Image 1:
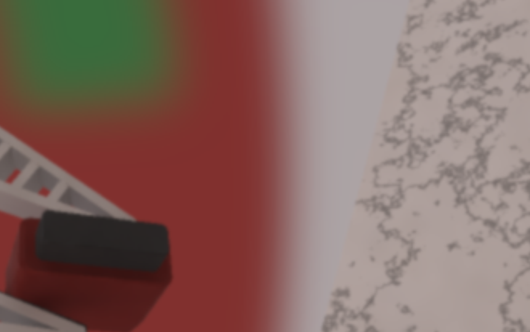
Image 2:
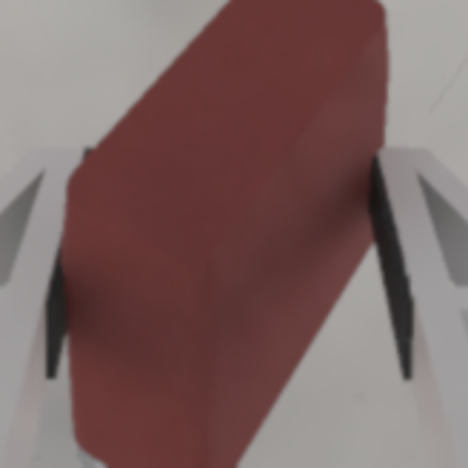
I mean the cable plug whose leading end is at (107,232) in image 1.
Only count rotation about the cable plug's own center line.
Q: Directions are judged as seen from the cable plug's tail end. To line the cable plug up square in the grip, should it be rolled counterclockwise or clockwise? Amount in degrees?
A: 31.2 degrees counterclockwise

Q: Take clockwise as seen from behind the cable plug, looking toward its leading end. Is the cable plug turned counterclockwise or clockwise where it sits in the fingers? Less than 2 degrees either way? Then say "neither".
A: clockwise

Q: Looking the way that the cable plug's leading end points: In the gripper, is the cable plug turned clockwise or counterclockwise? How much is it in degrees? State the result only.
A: 31.2 degrees clockwise
